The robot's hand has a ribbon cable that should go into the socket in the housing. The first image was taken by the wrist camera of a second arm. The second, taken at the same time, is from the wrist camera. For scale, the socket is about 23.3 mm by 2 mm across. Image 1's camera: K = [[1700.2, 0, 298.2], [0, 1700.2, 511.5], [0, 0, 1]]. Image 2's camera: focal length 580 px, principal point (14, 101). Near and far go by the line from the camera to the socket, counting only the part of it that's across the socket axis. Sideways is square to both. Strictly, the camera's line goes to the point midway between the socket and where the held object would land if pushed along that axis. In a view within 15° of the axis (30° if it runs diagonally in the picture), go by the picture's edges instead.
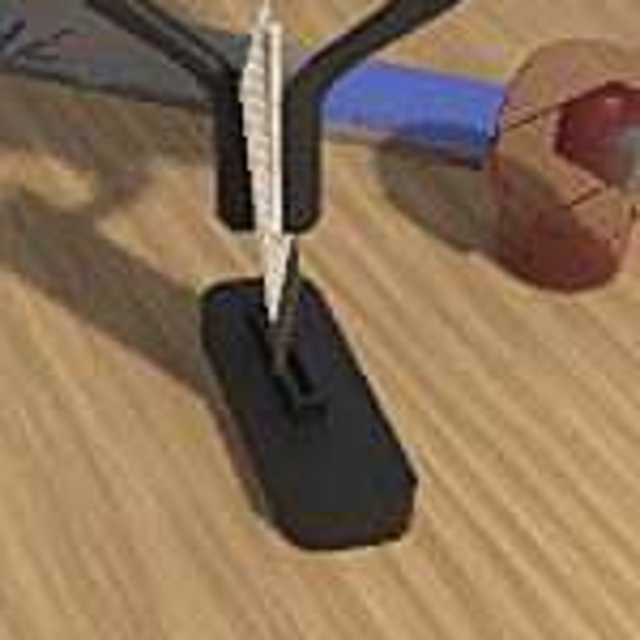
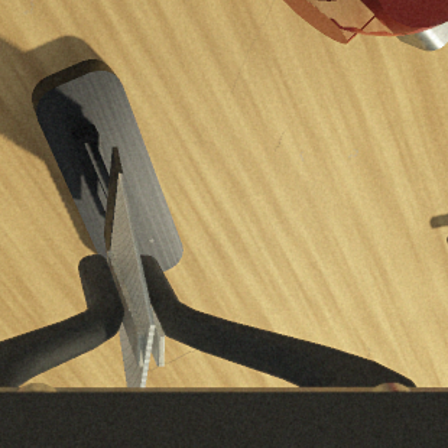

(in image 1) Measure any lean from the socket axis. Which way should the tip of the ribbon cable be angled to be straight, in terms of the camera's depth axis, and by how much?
Toward the camera, 3°
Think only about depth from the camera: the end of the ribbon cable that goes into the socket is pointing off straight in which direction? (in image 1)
Away from the camera
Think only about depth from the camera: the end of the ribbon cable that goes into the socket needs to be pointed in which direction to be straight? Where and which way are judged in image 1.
Toward the camera
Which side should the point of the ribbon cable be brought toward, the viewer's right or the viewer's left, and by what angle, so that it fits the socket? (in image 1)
The viewer's left, 9°
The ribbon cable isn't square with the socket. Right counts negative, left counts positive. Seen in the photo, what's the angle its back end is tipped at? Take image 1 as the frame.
9°
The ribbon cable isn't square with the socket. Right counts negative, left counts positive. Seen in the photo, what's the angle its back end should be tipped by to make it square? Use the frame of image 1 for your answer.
-9°
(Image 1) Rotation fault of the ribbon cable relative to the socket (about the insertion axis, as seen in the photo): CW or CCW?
CW
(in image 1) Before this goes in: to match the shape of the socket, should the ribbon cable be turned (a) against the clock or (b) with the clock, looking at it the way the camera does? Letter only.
a
